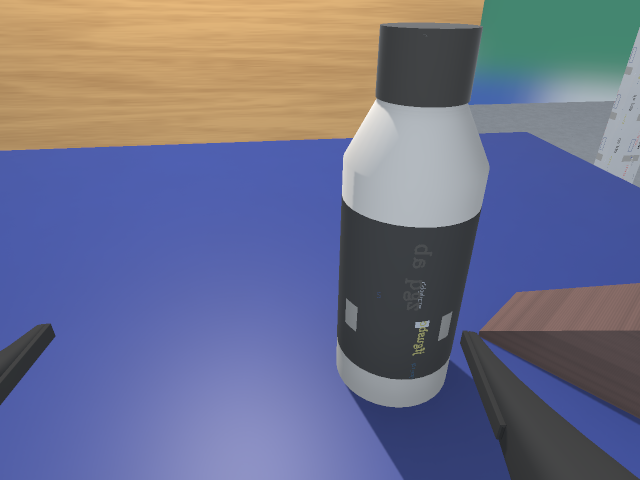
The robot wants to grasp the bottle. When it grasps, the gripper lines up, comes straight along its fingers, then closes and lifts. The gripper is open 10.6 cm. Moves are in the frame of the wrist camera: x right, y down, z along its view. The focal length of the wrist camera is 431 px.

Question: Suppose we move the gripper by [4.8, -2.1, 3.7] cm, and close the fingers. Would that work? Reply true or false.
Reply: true

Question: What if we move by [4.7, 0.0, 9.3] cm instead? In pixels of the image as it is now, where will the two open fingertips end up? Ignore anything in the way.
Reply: [273, 288] and [496, 292]

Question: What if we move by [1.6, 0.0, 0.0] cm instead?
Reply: [115, 329] and [523, 336]

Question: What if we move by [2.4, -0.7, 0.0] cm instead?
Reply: [144, 302] and [552, 308]
